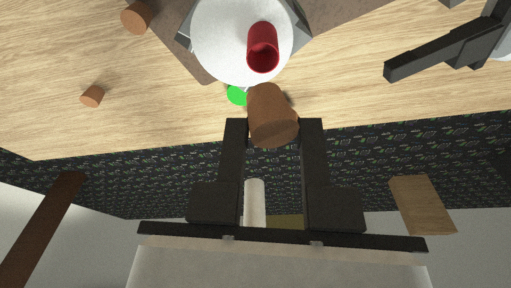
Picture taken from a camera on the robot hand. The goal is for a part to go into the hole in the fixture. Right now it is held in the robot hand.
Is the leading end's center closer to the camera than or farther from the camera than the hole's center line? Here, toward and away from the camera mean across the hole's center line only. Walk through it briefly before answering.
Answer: Leading end at (263, 96), hole at (262, 59)
Gap along the axis ≈ 57.9 mm
Pushed straight in, it lands at (262, 49)
Its miss has a component of 9.9 px closer to the camera
Scale that way ≈ 1.1 px/mm
Offset = 9.9 / 1.1 = 9.0 mm
Answer: Closer
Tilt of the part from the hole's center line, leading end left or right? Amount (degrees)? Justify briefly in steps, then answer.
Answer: Leading end at (263, 96)
30 mm back along its center line: (274, 132)
If it were straight, that would be at (264, 132)
The difference has a component of 10.1 px right
At about 1.74 px/mm, that's 10.1 / 1.74 = 5.8 mm
Its tail end leans asin(5.8 / 30) = 11° that way, so its leading end points left
Answer: 11 degrees left
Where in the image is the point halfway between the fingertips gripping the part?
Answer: (272, 121)
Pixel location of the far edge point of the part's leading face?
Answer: (263, 109)
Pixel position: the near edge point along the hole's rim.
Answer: (262, 43)
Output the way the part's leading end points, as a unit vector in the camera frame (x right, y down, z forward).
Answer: [-0.18, -0.82, 0.55]
